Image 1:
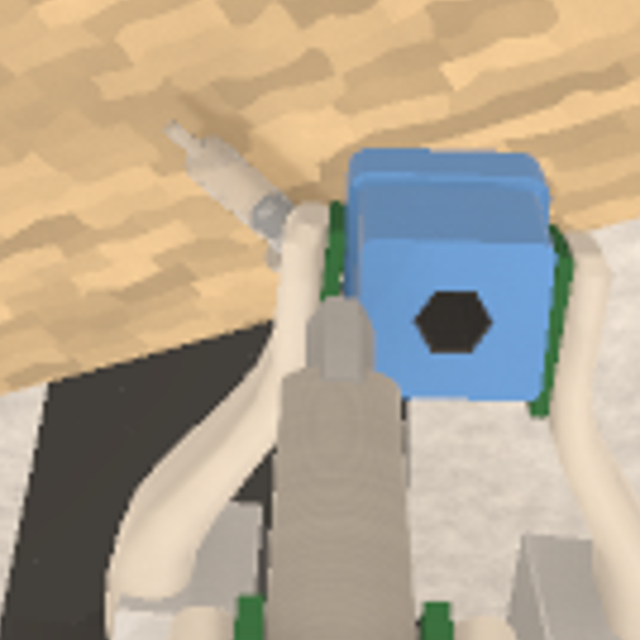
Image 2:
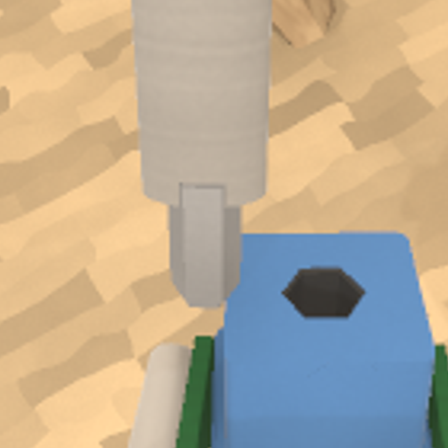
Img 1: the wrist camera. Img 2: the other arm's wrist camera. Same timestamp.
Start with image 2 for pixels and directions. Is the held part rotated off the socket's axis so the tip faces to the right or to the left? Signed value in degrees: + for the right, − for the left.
0
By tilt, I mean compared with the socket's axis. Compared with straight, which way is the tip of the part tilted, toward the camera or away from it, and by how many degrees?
Away from the camera, 3°
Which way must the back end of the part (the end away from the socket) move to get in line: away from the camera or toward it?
Away from the camera
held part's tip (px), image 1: (340, 317)
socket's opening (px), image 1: (453, 322)
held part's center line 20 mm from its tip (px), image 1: (340, 422)
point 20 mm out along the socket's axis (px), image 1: (467, 419)
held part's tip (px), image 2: (205, 289)
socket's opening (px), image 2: (323, 292)
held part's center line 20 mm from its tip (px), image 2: (203, 142)
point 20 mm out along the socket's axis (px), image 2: (332, 139)
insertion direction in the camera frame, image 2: [-0.03, 0.87, 0.48]
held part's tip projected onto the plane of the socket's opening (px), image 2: (205, 291)
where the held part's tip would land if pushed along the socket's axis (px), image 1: (340, 315)
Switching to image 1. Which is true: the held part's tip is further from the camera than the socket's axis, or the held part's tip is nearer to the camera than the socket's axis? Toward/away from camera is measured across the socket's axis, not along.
nearer
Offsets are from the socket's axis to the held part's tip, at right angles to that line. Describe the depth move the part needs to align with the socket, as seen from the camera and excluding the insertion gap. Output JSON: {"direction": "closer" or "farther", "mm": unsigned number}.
{"direction": "farther", "mm": 1.8}
